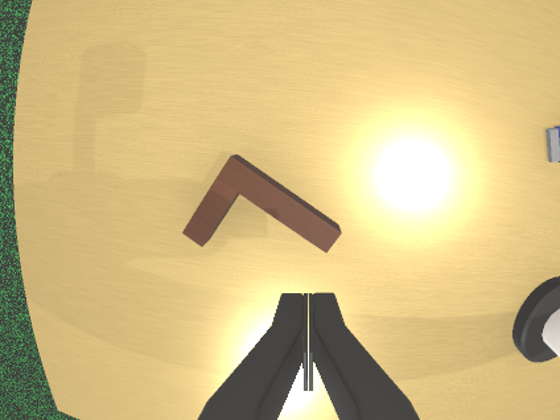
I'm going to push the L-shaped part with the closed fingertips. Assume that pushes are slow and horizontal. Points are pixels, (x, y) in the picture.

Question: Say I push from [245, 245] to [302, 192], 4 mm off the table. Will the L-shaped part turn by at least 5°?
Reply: Yes.
